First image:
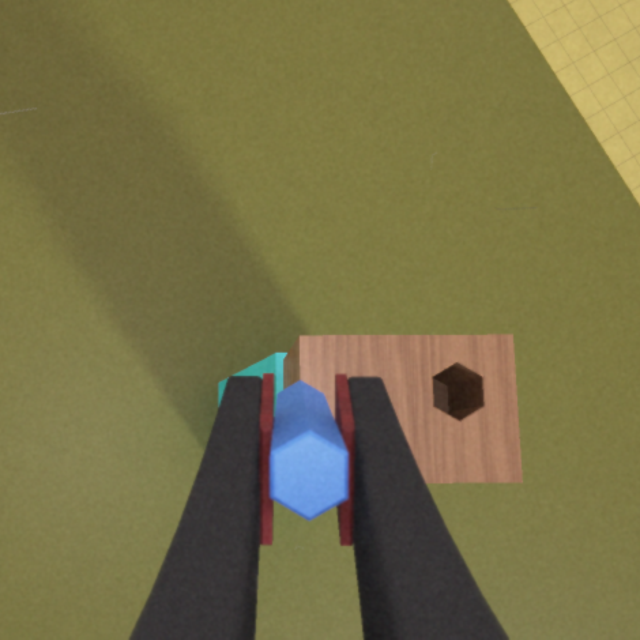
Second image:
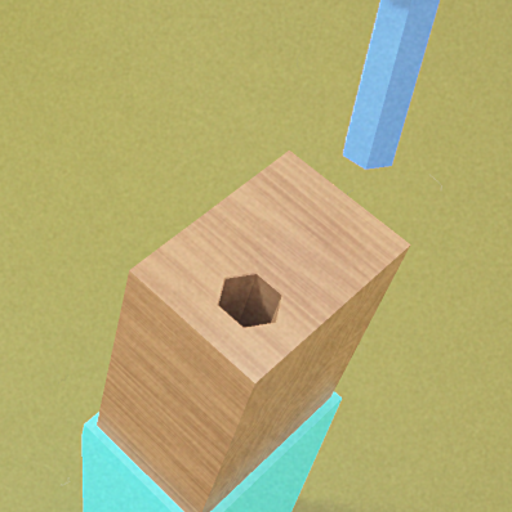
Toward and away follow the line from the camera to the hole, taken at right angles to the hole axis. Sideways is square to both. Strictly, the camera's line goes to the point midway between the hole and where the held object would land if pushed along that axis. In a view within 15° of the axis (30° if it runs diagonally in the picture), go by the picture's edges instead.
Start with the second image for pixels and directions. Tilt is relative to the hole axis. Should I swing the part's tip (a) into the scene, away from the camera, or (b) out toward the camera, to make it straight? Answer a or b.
a
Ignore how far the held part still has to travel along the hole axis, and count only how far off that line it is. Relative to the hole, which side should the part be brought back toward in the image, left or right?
Left
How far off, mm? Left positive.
-10 mm
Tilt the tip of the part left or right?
Left
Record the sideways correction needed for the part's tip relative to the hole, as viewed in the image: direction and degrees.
Left, 6.1°
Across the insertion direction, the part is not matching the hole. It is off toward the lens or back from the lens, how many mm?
Back from the lens, 33 mm.
